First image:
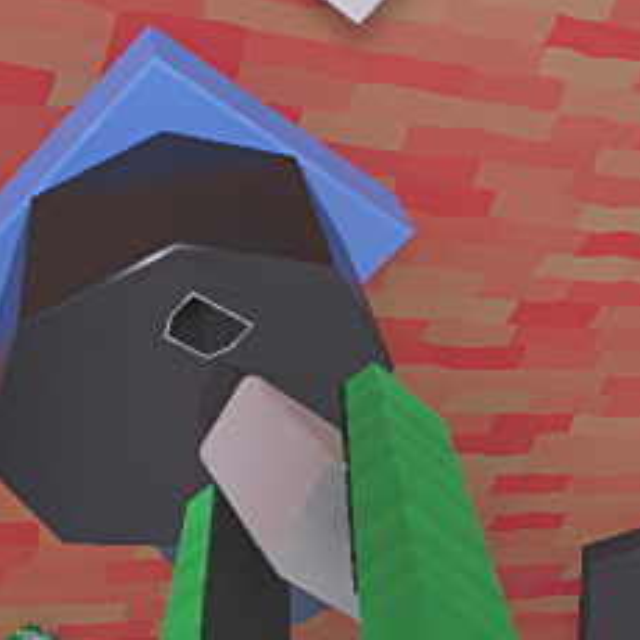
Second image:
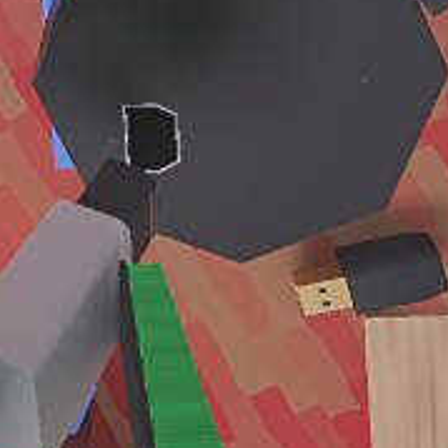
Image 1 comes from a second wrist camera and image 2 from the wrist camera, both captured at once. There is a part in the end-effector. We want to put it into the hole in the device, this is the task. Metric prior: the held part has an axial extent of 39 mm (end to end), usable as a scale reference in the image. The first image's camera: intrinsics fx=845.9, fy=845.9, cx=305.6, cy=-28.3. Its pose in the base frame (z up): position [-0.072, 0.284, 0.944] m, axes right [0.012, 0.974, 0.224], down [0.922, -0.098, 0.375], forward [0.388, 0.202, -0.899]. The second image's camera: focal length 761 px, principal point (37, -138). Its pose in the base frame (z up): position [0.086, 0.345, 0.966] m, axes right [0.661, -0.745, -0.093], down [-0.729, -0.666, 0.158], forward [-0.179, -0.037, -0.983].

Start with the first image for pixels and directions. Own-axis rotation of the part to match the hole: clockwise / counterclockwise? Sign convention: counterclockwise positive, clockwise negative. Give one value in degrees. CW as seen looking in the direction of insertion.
2

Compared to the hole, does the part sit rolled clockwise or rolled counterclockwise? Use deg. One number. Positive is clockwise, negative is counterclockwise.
2

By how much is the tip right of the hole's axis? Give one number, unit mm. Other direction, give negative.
3

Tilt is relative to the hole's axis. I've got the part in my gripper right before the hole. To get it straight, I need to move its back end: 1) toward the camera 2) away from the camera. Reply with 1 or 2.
2

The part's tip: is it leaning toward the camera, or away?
away

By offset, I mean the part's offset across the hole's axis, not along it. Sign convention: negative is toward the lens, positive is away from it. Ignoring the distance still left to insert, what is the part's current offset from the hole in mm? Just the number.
-2
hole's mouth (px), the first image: (204, 328)
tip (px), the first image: (235, 403)
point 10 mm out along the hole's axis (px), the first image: (212, 376)
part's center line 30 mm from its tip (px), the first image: (322, 504)
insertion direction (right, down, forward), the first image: [-0.22, -0.38, 0.90]
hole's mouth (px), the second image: (152, 138)
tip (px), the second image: (135, 195)
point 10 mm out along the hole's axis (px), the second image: (155, 168)
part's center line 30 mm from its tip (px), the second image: (37, 345)
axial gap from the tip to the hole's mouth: 18 mm
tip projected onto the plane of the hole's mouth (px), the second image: (131, 138)
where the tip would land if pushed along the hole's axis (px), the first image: (219, 313)
